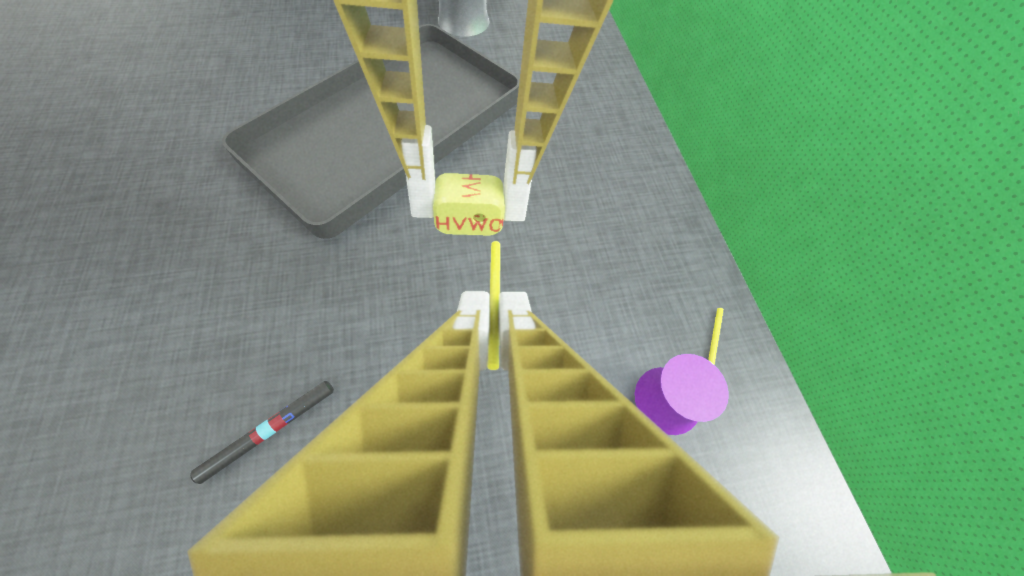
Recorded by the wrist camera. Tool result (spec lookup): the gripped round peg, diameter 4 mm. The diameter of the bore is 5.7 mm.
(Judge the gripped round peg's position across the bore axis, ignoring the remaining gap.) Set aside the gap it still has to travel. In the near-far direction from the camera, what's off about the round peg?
It's too far from the camera.

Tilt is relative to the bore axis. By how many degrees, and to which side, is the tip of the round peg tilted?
2° to the right

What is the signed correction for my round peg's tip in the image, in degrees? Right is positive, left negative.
-2°

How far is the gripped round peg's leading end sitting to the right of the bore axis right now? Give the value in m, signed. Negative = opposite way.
0.0073

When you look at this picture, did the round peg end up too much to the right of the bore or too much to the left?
right

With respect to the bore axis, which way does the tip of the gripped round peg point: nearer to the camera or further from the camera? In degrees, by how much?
9° further

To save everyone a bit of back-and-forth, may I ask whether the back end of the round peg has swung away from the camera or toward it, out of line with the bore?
Toward

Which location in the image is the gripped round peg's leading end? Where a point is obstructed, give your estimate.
(495, 244)

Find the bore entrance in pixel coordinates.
(479, 218)

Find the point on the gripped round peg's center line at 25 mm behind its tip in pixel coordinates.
(494, 282)

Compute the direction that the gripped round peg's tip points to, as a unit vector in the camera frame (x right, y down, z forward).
[-0.02, -0.72, 0.70]

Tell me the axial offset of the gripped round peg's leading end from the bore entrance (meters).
0.0061

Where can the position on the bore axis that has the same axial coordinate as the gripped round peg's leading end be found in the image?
(479, 228)
